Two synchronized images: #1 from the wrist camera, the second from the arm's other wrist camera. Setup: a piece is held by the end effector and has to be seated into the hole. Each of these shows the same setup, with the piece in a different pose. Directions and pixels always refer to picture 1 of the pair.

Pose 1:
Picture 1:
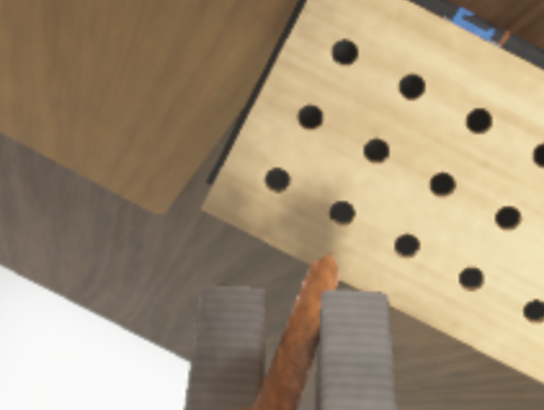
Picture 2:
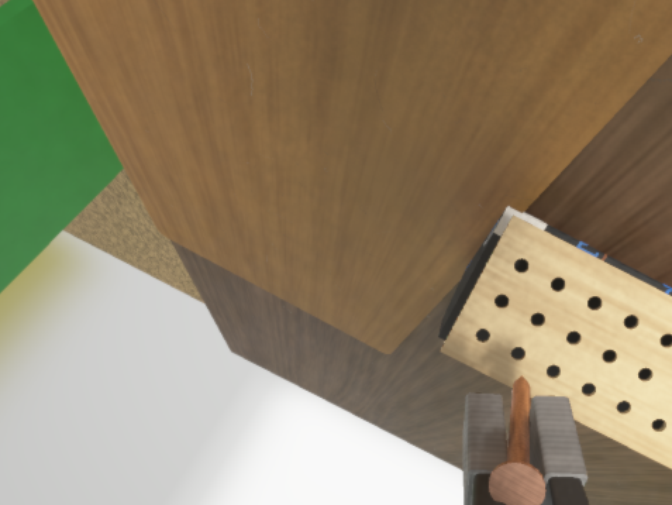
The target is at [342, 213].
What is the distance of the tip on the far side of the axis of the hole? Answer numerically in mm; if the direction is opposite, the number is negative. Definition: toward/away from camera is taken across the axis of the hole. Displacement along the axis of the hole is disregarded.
-3
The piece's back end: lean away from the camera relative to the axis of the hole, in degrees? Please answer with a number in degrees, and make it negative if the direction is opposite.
1
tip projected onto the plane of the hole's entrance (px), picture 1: [334, 199]
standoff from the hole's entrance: 30 mm

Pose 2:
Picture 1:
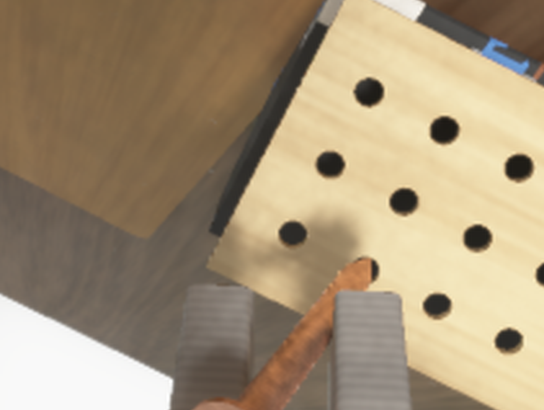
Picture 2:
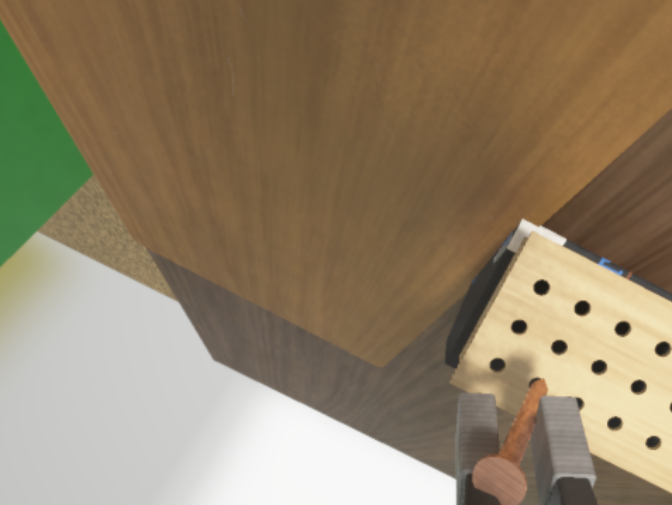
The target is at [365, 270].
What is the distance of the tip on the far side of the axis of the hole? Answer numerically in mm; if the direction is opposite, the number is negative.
-7
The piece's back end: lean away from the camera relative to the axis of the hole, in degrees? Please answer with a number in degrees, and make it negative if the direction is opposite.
-2
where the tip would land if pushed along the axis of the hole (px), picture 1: [366, 237]
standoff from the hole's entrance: 10 mm

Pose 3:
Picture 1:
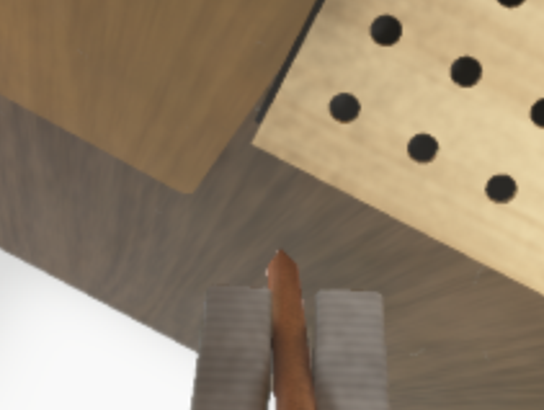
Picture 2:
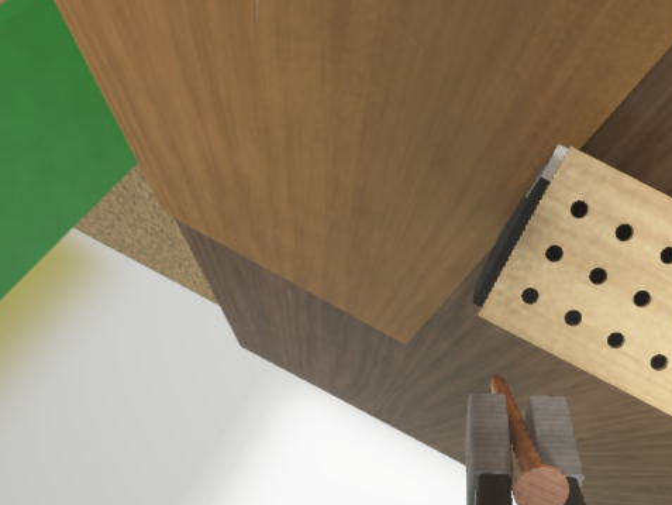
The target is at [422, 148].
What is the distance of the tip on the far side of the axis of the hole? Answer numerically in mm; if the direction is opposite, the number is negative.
21
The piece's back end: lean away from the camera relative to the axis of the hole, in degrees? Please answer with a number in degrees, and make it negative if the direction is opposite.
1
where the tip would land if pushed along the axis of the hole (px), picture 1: [283, 243]
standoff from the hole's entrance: 4 mm

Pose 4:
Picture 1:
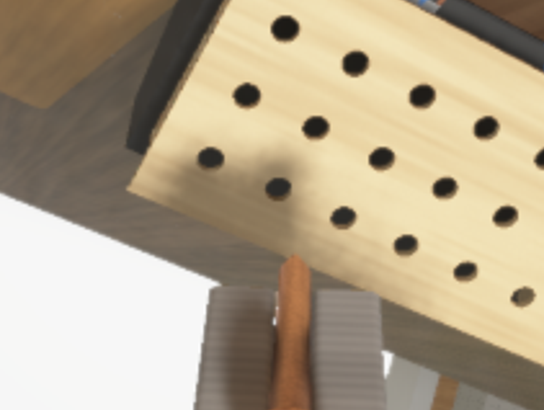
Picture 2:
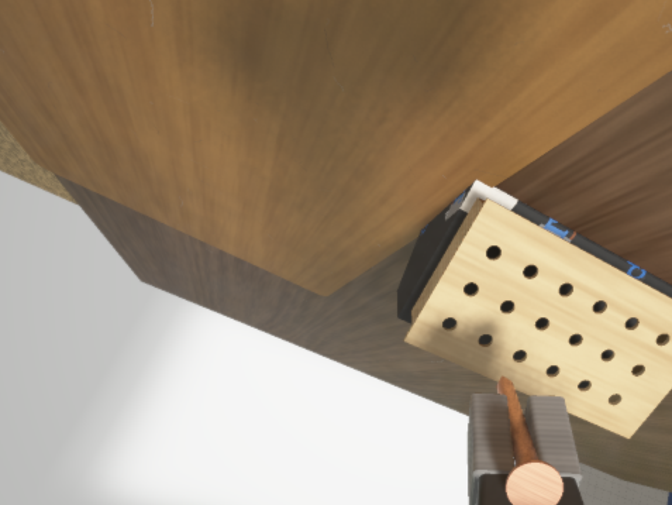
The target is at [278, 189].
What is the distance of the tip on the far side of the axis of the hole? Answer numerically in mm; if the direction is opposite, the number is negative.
0
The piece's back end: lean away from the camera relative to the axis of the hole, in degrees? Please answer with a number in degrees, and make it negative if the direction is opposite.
-12
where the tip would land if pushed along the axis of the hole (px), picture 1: [285, 189]
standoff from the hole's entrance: 24 mm
